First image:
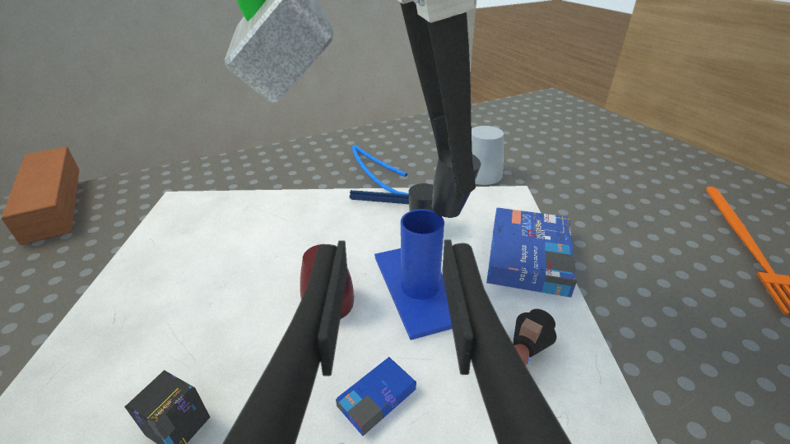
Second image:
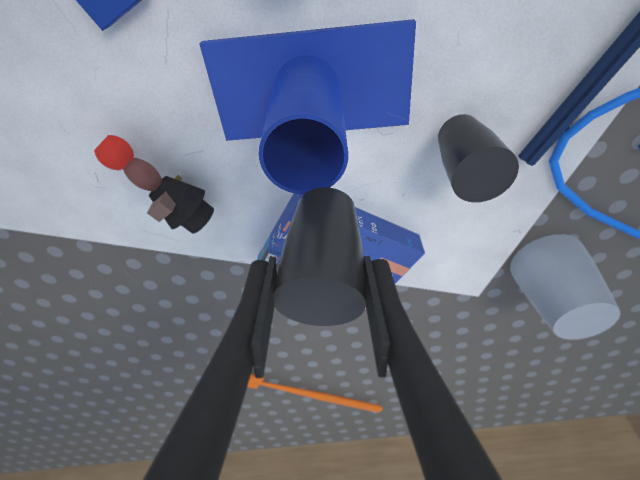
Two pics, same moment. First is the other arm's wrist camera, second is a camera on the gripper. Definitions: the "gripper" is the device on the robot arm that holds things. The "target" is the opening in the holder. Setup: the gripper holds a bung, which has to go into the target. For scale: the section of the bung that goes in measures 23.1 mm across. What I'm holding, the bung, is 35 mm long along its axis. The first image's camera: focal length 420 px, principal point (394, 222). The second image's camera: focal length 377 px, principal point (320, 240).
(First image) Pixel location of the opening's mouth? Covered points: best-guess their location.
(422, 221)
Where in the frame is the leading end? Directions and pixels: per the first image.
(446, 208)
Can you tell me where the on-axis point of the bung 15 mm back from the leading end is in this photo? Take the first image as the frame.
(451, 188)
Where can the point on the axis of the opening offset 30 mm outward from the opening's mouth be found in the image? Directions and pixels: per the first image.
(423, 178)
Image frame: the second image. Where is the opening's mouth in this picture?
(303, 157)
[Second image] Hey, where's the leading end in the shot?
(326, 208)
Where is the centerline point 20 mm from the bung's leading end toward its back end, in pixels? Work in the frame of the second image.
(322, 258)
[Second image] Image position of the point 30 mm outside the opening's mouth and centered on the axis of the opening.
(300, 221)
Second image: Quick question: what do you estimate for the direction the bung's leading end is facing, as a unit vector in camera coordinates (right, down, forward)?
[0.07, -0.77, 0.64]
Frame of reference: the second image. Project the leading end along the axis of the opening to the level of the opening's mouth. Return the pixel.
(326, 204)
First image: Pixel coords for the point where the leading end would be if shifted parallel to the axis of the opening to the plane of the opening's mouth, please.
(445, 211)
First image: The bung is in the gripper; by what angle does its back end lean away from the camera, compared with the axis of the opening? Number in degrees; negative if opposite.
-1.3
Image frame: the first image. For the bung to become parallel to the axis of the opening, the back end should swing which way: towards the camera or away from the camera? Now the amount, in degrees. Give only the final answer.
1.3° away
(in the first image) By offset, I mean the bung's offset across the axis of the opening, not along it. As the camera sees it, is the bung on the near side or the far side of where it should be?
the far side
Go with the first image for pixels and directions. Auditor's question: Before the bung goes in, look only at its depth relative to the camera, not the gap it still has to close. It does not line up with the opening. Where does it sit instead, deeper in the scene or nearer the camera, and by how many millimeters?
Deeper in the scene, 12.0 mm
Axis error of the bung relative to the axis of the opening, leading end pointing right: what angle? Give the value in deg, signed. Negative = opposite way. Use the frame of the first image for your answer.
-9.3
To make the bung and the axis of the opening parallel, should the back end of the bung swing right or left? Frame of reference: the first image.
left
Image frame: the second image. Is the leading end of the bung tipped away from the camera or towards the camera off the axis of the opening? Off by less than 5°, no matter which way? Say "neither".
towards
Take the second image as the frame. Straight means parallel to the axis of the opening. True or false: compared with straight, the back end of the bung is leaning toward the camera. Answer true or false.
false
